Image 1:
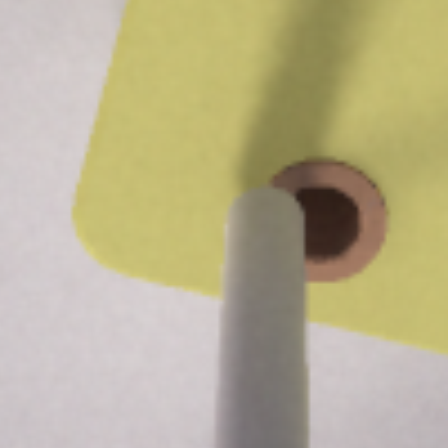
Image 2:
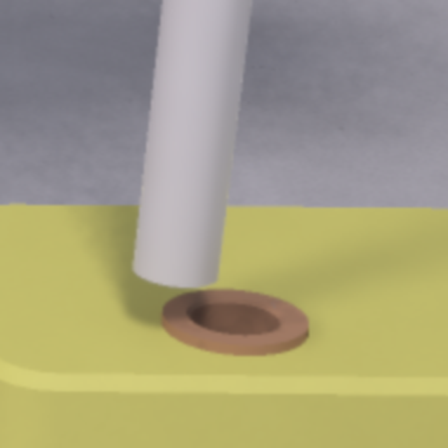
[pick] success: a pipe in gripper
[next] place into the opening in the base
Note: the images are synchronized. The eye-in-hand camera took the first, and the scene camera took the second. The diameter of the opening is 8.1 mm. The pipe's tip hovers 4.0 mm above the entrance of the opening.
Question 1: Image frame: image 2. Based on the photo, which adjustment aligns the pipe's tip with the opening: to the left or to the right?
right
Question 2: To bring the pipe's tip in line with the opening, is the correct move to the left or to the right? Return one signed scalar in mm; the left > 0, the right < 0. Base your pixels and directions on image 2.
-5.6
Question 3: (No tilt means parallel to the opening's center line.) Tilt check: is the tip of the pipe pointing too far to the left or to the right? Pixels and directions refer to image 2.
left
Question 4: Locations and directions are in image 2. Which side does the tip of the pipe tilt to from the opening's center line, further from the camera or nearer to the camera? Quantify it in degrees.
2° nearer
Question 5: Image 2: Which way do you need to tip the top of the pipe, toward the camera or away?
toward
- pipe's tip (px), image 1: (265, 222)
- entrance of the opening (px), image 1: (320, 223)
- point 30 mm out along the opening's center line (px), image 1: (307, 375)
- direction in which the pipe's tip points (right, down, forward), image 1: [-0.11, -0.29, 0.95]
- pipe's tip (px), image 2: (175, 272)
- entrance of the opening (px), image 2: (235, 316)
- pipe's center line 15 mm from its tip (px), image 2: (193, 115)
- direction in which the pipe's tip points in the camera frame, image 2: [-0.05, 0.96, 0.29]
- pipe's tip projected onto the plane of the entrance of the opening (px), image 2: (172, 313)
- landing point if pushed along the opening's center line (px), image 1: (267, 204)
